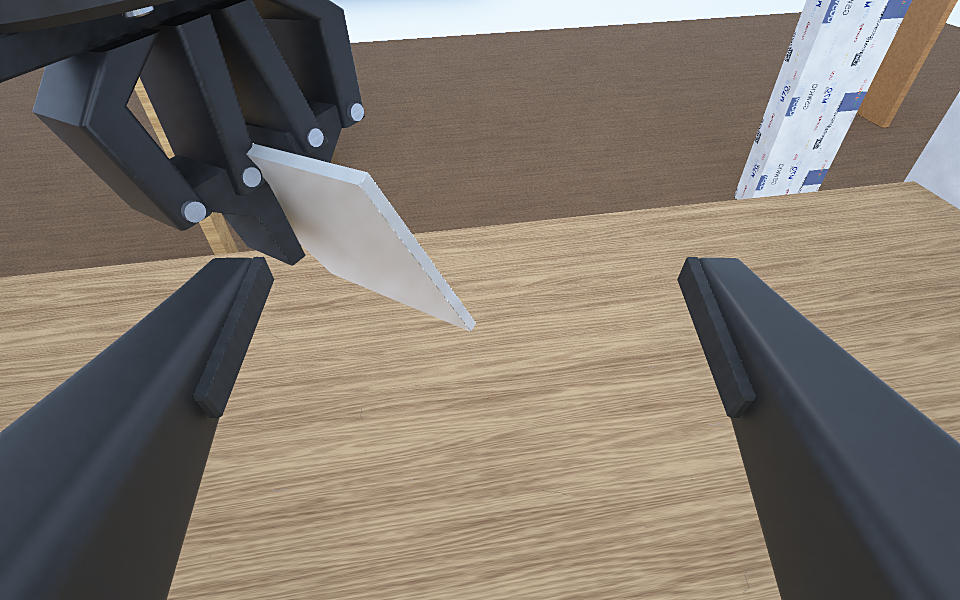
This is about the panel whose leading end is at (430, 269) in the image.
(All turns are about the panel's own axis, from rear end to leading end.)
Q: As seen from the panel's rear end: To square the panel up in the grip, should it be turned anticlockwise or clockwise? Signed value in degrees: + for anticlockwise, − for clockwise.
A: 18

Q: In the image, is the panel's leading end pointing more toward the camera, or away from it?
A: Toward

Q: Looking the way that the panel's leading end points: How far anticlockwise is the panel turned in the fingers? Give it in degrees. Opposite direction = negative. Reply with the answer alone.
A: -18
